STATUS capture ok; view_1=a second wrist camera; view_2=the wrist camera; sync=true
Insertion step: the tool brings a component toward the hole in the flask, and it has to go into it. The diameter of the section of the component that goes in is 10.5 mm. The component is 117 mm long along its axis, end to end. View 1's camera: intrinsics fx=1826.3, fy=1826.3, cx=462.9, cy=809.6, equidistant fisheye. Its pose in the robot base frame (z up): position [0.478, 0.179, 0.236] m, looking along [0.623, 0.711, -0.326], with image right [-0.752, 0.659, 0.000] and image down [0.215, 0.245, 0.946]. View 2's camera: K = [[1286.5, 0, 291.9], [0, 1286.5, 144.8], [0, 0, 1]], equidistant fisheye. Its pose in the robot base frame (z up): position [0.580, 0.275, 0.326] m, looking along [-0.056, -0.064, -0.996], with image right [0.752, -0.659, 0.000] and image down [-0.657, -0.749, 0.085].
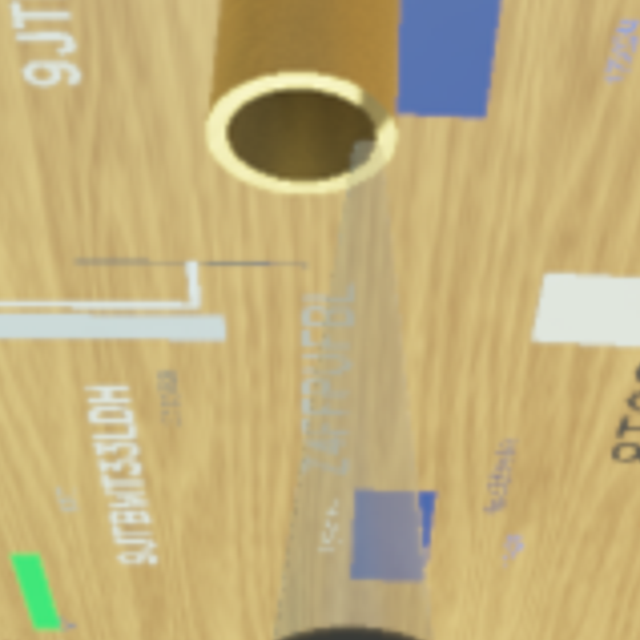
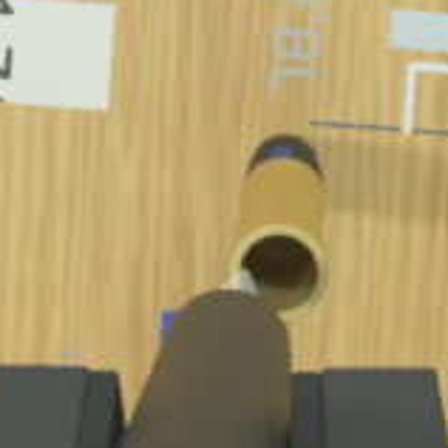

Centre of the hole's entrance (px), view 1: [301, 136]
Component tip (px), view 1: [368, 148]
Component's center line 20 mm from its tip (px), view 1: [360, 373]
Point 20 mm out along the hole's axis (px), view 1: [288, 357]
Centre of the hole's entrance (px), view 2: [278, 273]
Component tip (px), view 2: [242, 277]
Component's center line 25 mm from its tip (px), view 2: [235, 315]
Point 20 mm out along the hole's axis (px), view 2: [277, 302]
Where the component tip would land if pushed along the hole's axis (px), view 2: [243, 275]
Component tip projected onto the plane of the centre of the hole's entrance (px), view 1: [369, 132]
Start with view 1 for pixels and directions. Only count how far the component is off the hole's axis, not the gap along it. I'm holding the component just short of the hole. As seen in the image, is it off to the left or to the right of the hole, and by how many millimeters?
To the right, 5.0 mm
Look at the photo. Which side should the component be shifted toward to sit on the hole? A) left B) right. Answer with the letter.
A
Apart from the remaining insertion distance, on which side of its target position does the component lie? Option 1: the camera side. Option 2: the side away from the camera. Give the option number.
1
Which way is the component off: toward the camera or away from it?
Toward the camera, 0.7 mm.
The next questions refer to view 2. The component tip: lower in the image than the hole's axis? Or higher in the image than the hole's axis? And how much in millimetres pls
Lower, 0.3 mm
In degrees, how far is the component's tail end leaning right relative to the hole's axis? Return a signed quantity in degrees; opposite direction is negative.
0
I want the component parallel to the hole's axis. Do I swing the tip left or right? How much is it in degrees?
0 degrees
